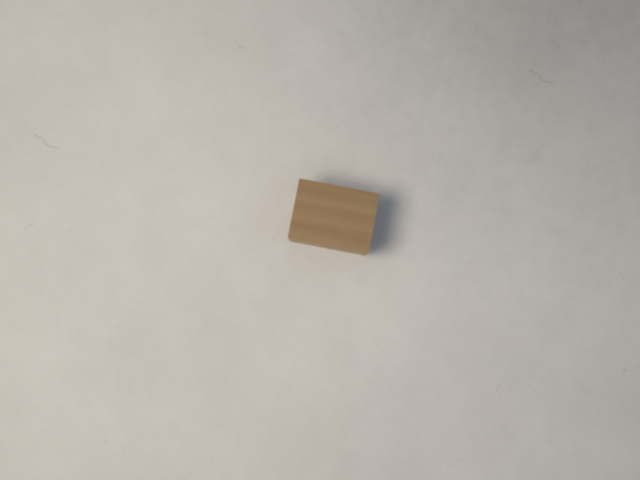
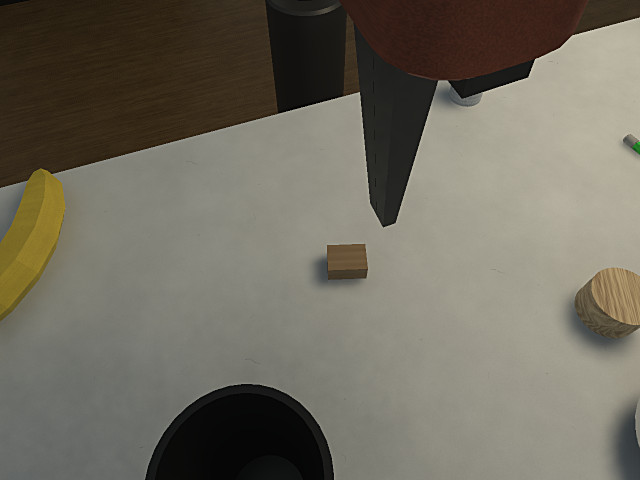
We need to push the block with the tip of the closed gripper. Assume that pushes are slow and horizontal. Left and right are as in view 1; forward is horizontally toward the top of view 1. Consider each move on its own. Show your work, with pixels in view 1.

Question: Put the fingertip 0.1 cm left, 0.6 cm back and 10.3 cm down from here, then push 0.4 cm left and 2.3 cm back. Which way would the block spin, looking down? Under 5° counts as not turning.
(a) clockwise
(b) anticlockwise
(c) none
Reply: Center of mass: [333, 218]
Path: [320, 130] to [308, 196]
Looking along the push, its line passes 1.0 cm right of the center of mass.
Pushing on the right turns it counterclockwise.
Answer: b

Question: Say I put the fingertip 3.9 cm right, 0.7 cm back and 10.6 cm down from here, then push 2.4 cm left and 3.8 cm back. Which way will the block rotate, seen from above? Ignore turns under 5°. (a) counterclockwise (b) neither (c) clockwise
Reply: Center of mass: [333, 218]
Path: [436, 136] to [369, 243]
Looking along the push, its line passes 1.5 cm left of the center of mass.
Pushing on the left turns it clockwise.
Answer: c

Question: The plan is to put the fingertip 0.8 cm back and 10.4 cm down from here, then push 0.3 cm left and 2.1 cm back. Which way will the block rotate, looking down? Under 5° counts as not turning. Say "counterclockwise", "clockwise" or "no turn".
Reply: Center of mass: [333, 218]
Path: [324, 136] to [315, 198]
Looking along the push, its line passes 0.7 cm right of the center of mass.
Pushing on the right turns it counterclockwise.
Answer: counterclockwise
